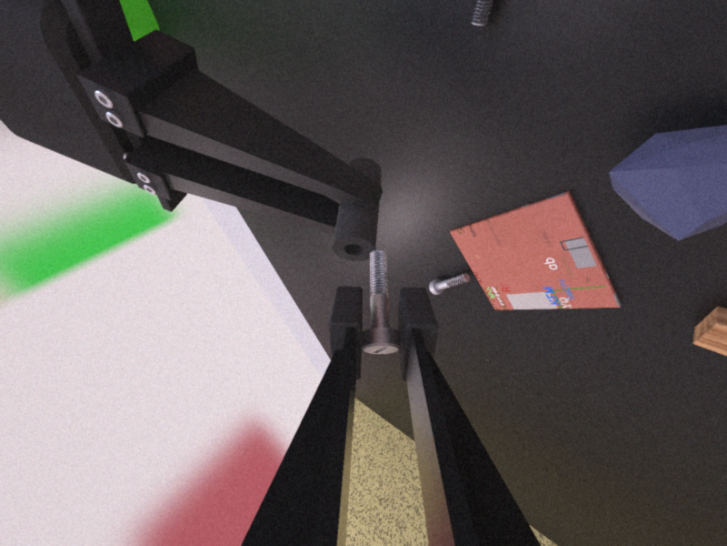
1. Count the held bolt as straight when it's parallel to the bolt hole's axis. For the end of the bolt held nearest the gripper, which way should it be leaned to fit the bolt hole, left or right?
left
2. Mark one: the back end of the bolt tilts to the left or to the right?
right
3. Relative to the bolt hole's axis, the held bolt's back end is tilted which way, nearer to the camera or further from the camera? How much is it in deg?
0°
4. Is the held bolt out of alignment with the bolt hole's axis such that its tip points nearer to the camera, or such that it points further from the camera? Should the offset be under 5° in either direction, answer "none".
none
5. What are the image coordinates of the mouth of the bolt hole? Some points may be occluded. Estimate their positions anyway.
(353, 250)
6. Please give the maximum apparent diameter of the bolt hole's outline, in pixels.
20
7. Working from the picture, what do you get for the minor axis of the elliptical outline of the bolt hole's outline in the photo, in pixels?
11
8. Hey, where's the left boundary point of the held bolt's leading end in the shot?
(369, 253)
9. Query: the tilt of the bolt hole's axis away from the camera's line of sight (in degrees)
57
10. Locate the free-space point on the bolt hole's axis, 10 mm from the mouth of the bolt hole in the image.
(351, 268)
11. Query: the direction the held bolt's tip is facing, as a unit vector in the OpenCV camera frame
[0.00, -0.88, 0.48]
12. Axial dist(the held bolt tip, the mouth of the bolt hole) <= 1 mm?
yes
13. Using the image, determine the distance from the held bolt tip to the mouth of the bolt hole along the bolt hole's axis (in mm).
0
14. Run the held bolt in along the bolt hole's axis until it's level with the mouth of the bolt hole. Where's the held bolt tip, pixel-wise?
(378, 253)
